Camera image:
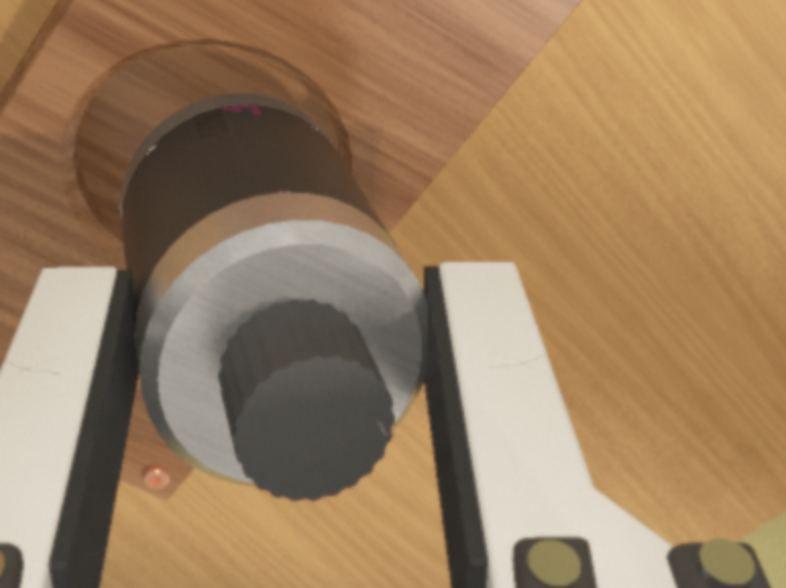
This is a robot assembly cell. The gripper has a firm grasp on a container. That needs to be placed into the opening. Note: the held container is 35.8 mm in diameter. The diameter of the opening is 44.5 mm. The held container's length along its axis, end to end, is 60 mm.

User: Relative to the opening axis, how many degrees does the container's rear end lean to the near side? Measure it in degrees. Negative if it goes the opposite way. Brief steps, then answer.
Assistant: Leading end at (232, 195)
50 mm back along its center line: (295, 374)
If it were straight, that would be at (215, 439)
The difference has a component of 59.7 px to the near side
At about 6.47 px/mm, that's 59.7 / 6.47 = 9.2 mm
Its rear end leans asin(9.2 / 50) = 11° that way, so its leading end points to the far side
Final answer: 11
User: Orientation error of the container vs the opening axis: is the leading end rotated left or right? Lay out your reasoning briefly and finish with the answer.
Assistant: Leading end at (232, 195)
50 mm back along its center line: (295, 374)
If it were straight, that would be at (215, 439)
The difference has a component of 73.5 px right
At about 8.49 px/mm, that's 73.5 / 8.49 = 8.7 mm
Its rear end leans asin(8.7 / 50) = 10° that way, so its leading end points left
Final answer: left
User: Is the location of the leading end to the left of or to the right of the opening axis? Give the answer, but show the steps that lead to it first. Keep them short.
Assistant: Leading end at (232, 195), opening at (206, 169)
Gap along the axis ≈ 7.2 mm
Pushed straight in, it lands at (234, 169)
Its miss has a component of 27.7 px right
Scale that way ≈ 6.05 px/mm
Offset = 27.7 / 6.05 = 4.6 mm
Final answer: right
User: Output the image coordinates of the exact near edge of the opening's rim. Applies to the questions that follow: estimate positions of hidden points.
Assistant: (216, 51)
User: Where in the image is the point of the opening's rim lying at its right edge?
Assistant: (339, 180)
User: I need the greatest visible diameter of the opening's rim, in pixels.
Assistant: 268
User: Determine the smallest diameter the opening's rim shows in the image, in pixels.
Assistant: 225
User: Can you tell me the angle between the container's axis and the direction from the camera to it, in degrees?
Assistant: 26
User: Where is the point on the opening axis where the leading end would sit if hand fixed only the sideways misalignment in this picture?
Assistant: (203, 194)
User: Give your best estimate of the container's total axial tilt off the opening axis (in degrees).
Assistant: 15
